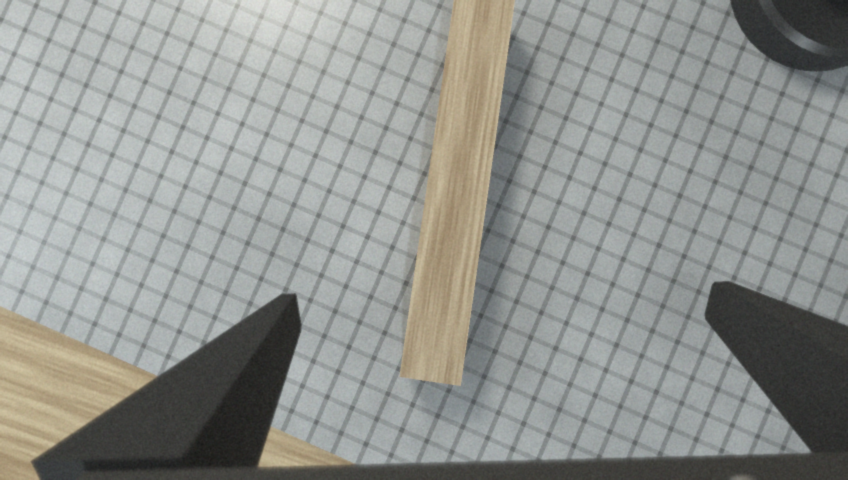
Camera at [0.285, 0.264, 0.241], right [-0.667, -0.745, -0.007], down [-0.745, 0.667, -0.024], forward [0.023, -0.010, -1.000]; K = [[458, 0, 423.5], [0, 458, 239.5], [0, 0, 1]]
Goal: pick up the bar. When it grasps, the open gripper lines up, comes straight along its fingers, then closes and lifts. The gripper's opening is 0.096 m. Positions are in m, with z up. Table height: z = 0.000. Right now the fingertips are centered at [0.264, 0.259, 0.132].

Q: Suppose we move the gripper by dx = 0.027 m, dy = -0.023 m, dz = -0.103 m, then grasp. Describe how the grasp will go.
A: The fingers miss it, and close on air.
